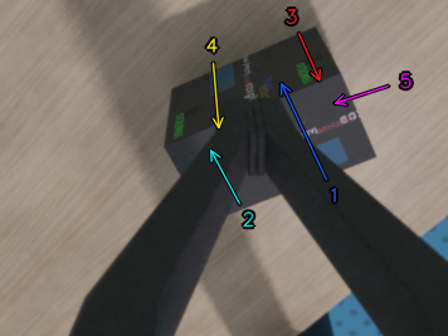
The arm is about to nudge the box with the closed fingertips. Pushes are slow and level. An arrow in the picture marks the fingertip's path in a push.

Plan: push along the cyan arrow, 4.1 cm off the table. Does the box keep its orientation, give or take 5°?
No
